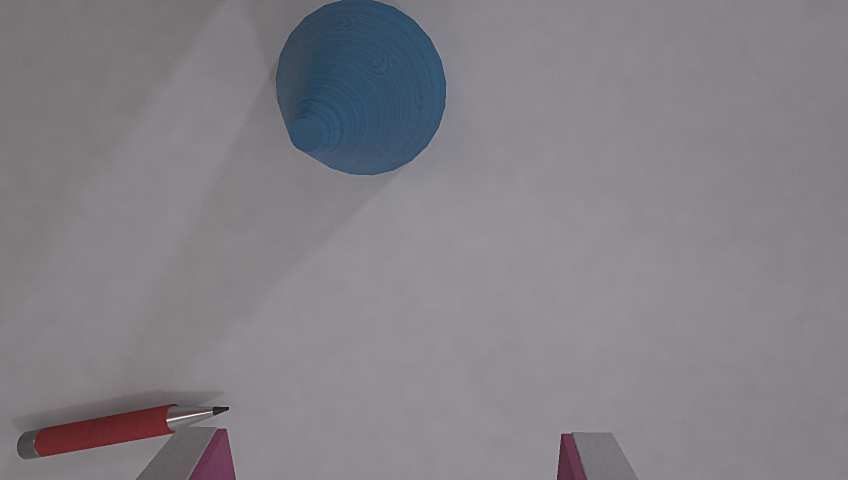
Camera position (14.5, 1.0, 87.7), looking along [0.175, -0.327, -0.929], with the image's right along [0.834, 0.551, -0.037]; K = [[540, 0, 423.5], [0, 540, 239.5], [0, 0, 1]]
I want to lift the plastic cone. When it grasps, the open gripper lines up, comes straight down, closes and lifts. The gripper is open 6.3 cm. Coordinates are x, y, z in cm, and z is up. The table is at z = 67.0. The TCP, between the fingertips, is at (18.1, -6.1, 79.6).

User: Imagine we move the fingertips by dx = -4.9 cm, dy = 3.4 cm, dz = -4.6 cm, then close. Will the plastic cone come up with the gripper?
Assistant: Yes.
